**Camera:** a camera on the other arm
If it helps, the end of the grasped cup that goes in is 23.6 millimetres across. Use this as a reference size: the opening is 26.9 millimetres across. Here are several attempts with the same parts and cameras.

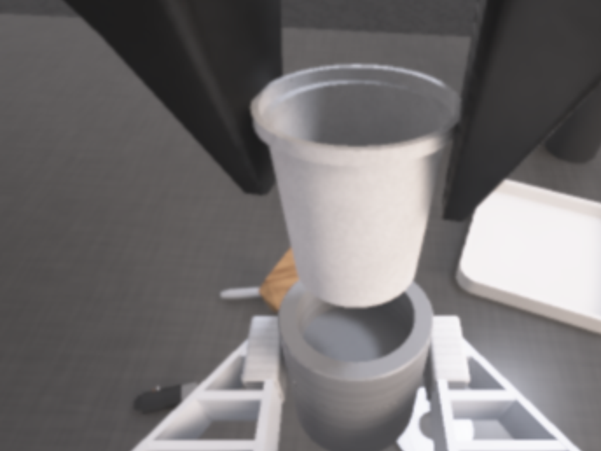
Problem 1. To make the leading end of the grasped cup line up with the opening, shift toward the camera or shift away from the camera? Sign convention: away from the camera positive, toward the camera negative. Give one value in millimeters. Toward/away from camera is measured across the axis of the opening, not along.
0.0
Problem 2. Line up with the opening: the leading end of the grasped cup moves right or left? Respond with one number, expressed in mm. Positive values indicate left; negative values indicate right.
0.0
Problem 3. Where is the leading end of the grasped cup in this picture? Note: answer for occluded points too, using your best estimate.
(355, 262)
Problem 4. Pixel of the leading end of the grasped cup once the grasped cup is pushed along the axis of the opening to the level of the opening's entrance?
(355, 312)

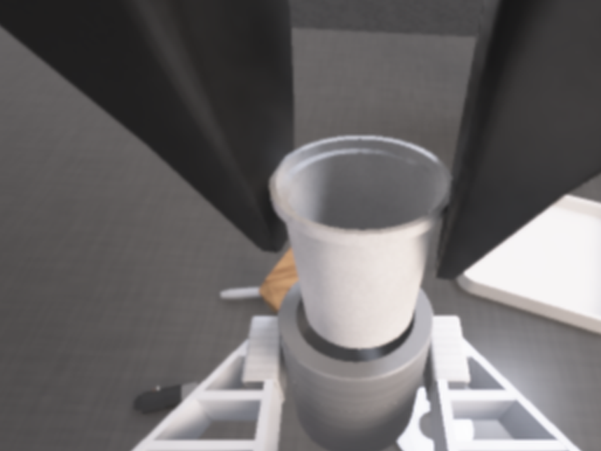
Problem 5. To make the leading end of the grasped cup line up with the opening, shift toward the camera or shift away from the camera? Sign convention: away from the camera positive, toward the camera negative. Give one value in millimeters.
0.3
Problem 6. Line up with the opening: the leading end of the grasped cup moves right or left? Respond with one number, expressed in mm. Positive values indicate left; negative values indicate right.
0.8
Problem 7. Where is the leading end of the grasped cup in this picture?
(359, 304)
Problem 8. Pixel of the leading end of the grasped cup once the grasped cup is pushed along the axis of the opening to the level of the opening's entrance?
(358, 313)

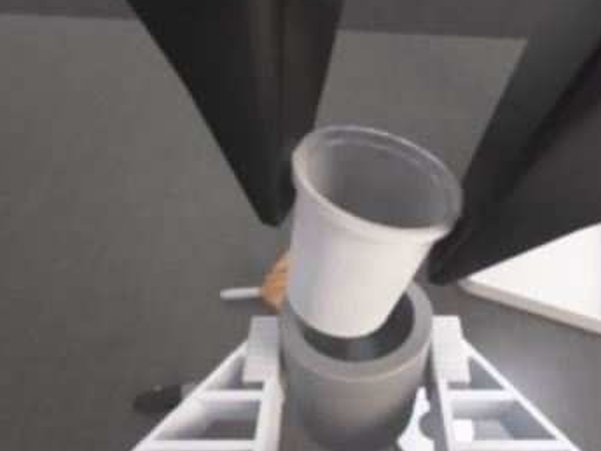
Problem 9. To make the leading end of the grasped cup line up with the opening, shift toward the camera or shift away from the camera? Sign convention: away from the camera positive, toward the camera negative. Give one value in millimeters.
-2.5
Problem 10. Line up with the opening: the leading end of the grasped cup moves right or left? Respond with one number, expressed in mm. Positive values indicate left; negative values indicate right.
-3.5
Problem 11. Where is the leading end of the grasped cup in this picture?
(339, 292)
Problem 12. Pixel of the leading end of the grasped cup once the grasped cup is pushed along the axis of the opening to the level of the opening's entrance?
(339, 304)

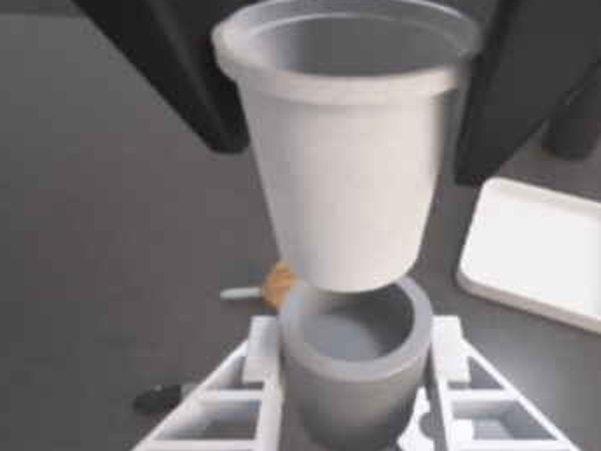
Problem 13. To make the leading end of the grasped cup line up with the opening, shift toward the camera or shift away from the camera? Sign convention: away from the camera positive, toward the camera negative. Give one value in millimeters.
5.8
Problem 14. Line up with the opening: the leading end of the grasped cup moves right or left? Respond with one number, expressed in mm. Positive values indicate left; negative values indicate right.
-1.3
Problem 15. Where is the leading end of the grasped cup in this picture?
(348, 239)
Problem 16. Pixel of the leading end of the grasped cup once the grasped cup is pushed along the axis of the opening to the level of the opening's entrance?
(349, 332)

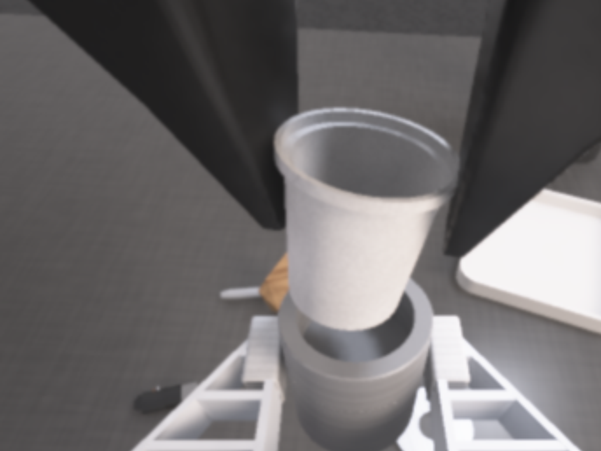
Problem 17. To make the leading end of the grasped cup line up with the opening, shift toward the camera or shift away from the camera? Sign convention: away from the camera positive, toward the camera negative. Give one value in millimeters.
-0.6
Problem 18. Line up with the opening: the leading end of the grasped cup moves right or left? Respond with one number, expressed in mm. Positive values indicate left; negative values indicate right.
-2.3
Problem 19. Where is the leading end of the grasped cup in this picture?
(344, 286)
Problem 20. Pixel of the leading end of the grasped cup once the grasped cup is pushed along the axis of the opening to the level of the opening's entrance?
(345, 310)
